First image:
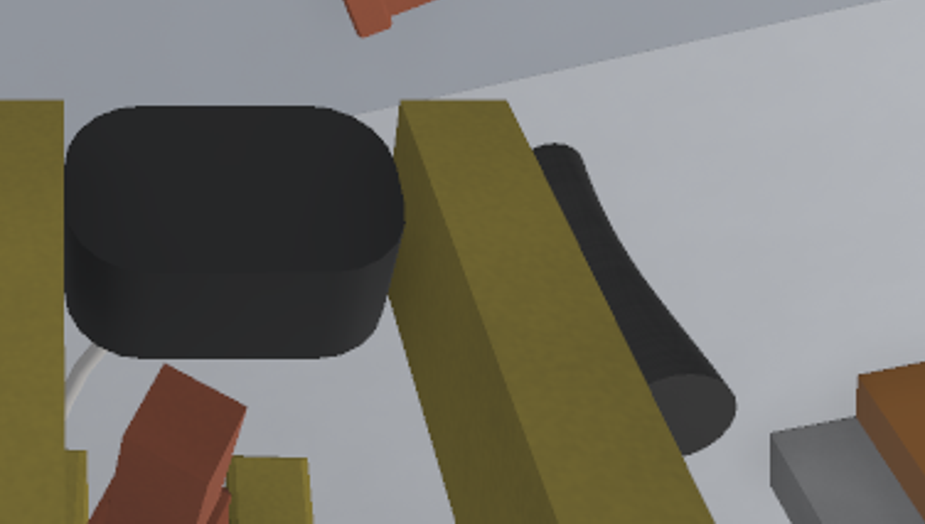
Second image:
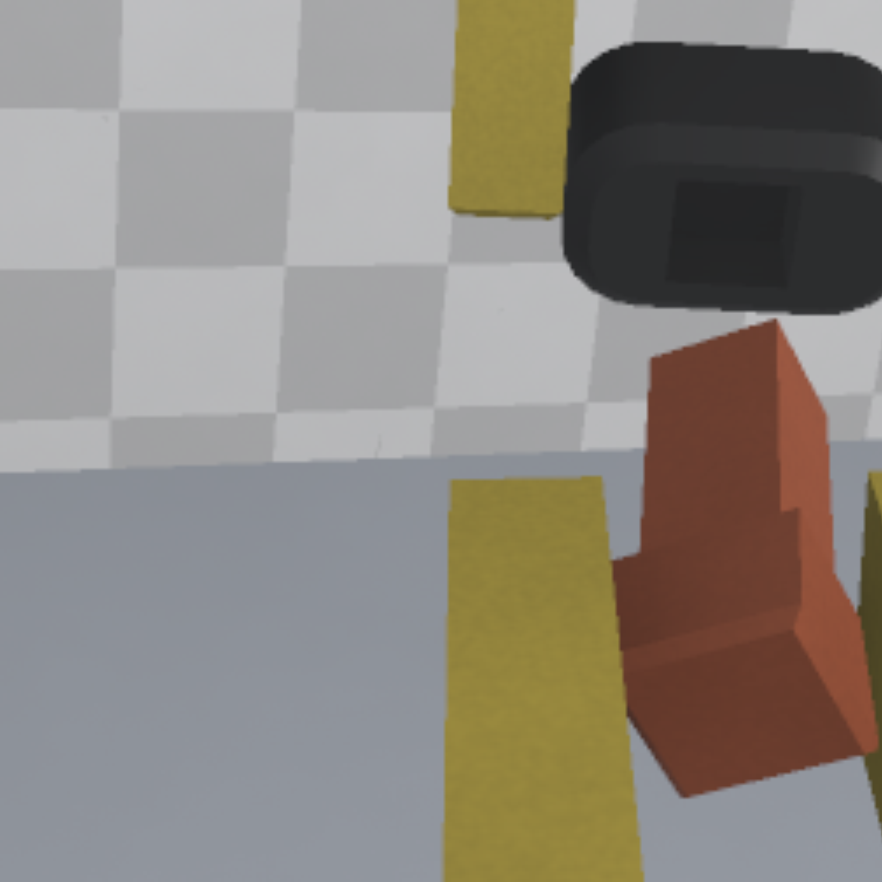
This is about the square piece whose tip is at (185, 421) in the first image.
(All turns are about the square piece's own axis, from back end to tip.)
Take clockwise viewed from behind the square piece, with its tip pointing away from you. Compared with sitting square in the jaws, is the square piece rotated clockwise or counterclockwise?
Counterclockwise
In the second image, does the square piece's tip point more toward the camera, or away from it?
Away
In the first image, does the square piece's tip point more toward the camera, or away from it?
Toward
